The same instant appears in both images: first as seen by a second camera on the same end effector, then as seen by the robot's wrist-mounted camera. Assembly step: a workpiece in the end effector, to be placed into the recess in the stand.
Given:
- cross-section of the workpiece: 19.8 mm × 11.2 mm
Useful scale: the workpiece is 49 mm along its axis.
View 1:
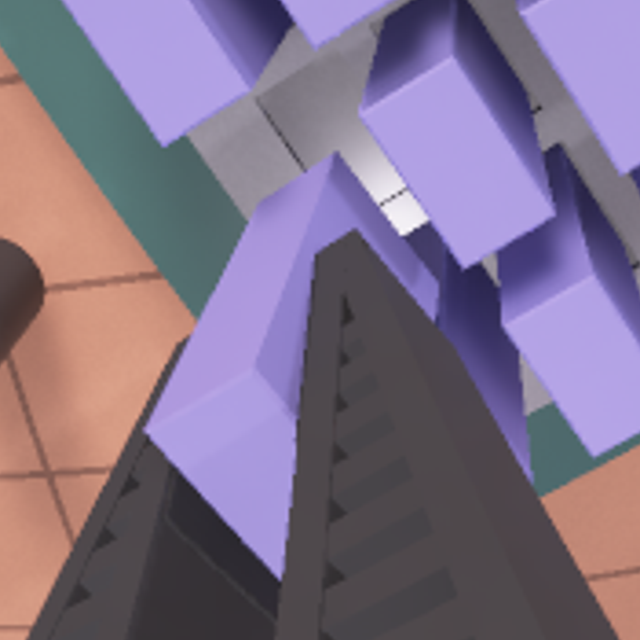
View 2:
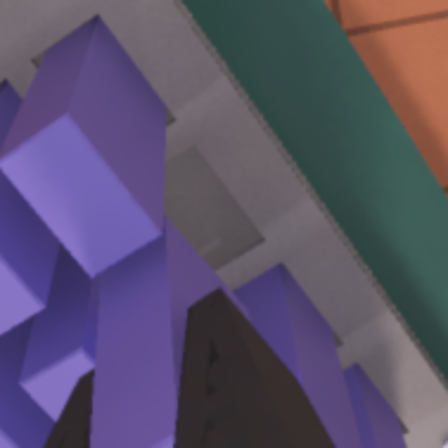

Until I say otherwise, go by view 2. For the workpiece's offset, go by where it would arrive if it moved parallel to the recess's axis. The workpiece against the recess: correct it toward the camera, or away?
away
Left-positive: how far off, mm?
3.8 mm
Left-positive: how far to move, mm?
-3.8 mm
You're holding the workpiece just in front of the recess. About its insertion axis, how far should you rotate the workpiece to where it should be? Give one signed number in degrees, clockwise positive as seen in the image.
+3°
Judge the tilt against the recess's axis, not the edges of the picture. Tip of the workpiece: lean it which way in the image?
Right
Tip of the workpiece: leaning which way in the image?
Left
